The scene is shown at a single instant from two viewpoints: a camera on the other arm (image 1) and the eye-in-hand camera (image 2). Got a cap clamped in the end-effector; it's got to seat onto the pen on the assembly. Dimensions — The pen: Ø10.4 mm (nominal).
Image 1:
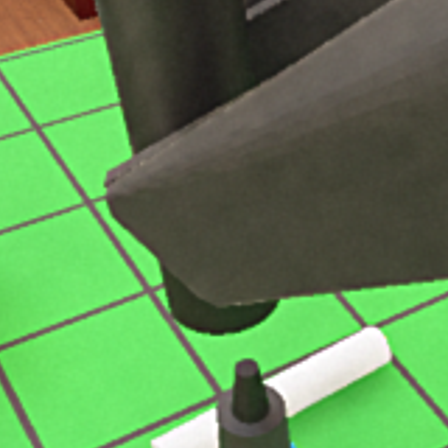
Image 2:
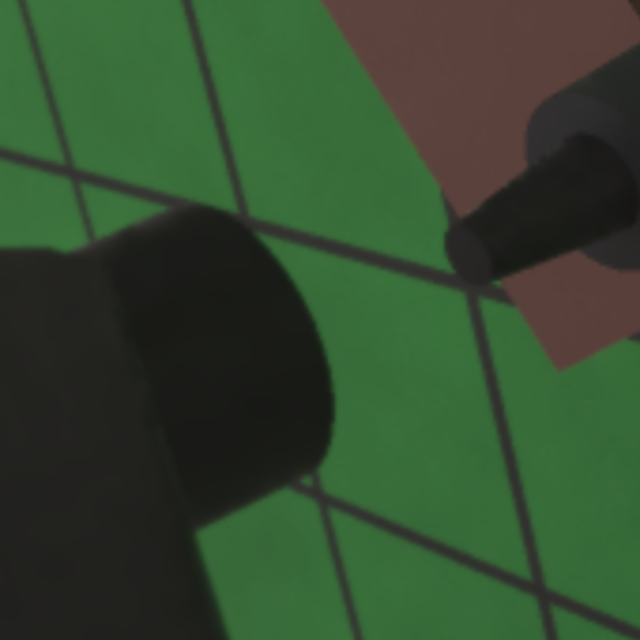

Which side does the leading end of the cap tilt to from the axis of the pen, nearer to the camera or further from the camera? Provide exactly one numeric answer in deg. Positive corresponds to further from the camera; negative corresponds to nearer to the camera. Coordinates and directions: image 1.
-3
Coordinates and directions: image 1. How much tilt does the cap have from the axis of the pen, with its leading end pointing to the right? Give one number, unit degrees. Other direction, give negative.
3
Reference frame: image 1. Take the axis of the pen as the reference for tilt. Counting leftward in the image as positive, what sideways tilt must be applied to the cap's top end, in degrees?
-3°
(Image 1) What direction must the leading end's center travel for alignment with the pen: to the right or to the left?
right
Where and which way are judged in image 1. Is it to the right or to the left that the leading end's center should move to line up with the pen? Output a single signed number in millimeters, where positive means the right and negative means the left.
1.6
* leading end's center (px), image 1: (225,297)
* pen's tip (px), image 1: (246,367)
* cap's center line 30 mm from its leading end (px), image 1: (183,69)
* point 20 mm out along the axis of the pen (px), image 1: (234,250)
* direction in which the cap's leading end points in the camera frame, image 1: [-0.01, 0.71, 0.71]
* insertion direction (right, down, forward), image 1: [-0.06, 0.68, 0.73]
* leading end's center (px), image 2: (242,339)
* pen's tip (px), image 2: (467,256)
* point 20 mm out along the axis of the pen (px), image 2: (121,452)
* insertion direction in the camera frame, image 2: [0.83, -0.41, 0.39]
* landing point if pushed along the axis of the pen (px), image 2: (443,227)
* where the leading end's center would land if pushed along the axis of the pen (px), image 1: (233,364)
